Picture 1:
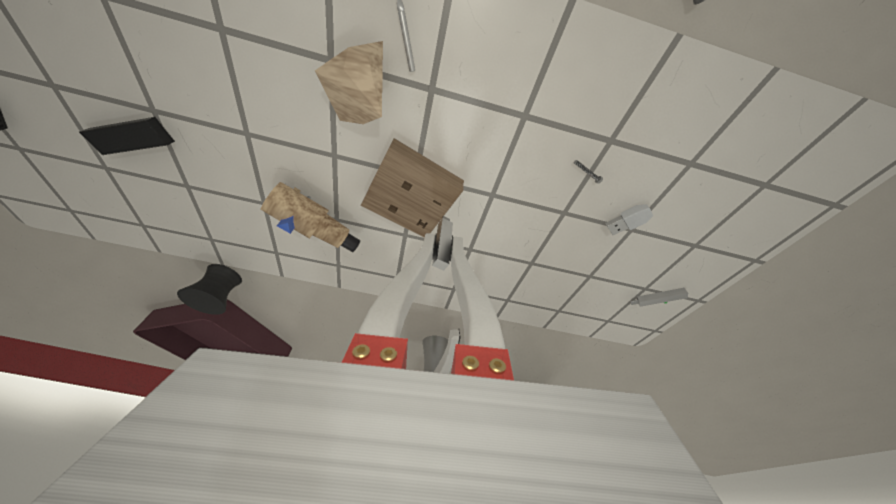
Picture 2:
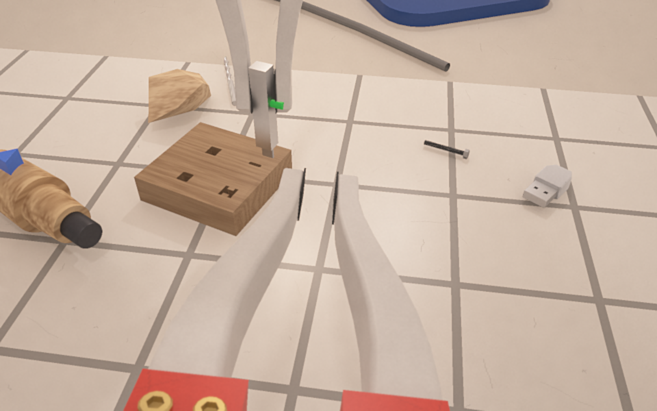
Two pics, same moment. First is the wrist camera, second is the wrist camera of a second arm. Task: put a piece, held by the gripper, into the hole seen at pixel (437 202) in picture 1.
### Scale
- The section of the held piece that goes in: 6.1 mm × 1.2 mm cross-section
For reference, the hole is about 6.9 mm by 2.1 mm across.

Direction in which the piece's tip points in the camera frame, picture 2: [0.00, 0.75, 0.66]

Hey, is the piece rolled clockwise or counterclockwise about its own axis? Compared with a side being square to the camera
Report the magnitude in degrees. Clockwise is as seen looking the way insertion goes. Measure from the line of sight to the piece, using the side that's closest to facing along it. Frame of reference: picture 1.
Can't tell exactly from this view: probably between 50.0° clockwise and 17.0° clockwise. I'd look again from closer, or from another side.
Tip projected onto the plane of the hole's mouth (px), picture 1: (446, 210)
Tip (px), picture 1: (446, 217)

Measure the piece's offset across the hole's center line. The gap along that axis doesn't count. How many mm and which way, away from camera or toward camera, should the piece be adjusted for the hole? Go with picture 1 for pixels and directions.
5.2 mm toward the camera.

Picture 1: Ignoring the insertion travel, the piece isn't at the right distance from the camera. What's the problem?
It's too far from the camera.
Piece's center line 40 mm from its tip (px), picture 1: (441, 257)
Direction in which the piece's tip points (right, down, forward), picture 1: [0.06, -0.69, 0.72]
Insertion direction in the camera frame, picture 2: [0.00, 0.75, 0.66]
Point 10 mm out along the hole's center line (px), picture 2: (253, 147)
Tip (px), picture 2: (268, 156)
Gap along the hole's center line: 0.91 cm
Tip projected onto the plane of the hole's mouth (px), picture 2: (269, 171)

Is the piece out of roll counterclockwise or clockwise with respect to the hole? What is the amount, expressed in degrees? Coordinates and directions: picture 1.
Unclear from this view: somewhere between 16.0° clockwise and 15.0° counterclockwise. I'd look again from closer, or from another side.

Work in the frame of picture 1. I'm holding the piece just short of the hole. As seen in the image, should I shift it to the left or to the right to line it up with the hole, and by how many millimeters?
To the left, 7.7 mm

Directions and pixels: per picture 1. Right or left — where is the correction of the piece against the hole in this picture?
Left

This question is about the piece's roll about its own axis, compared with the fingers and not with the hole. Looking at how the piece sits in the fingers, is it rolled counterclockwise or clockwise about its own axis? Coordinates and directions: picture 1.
Clockwise
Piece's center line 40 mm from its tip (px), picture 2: (262, 80)
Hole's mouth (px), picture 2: (255, 164)

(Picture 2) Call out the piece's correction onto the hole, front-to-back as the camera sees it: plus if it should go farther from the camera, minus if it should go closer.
+6.5 mm

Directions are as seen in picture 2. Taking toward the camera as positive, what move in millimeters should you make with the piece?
-6.5 mm
